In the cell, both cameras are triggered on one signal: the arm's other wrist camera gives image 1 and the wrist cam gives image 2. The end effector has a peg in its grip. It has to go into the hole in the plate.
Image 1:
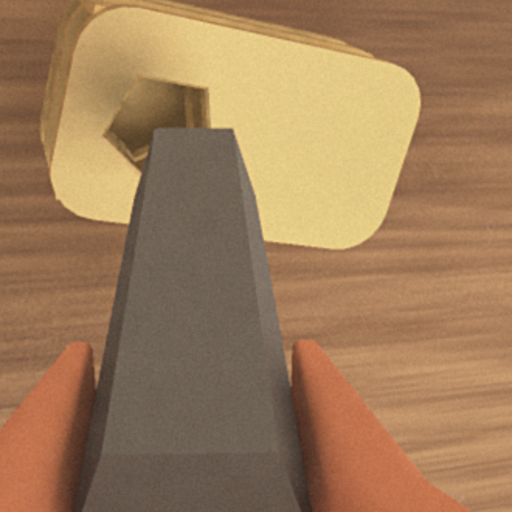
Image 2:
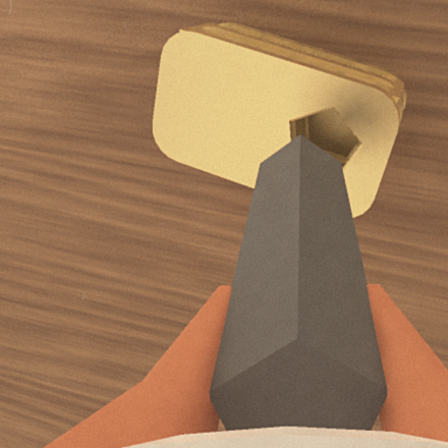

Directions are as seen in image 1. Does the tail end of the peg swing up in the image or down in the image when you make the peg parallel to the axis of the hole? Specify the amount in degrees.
Up, 1°
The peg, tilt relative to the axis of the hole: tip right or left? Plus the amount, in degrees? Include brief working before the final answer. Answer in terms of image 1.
Tip at (194, 177)
50 mm back along its center line: (193, 305)
If it were straight, that would be at (280, 295)
The difference has a component of 84.2 px left
At about 6.55 px/mm, that's 84.2 / 6.55 = 12.9 mm
Its tail end leans asin(12.9 / 50) = 15° that way, so its tip points right
Answer: Right, 15°
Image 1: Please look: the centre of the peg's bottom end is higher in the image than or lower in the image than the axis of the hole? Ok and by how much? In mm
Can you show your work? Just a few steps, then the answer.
Tip at (194, 177), hole at (162, 129)
Gap along the axis ≈ 33.0 mm
Pushed straight in, it lands at (160, 130)
Its miss has a component of 1.5 px down in the image
Scale that way ≈ 3.86 px/mm
Offset = 1.5 / 3.86 = 0.4 mm
Answer: Lower, 0.4 mm
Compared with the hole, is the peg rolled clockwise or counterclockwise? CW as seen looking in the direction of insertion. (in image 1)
Counterclockwise
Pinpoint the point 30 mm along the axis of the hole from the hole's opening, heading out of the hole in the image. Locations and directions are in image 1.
(192, 170)
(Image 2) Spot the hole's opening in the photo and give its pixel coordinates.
(322, 143)
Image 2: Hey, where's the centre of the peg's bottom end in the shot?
(300, 175)
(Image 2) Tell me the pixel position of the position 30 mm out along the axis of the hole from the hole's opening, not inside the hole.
(302, 172)
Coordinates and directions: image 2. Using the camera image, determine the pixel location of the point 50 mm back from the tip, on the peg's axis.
(300, 257)
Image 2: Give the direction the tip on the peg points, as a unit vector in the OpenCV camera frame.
[-0.01, -0.35, 0.94]
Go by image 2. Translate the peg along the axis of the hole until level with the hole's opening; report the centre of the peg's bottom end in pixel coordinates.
(323, 143)
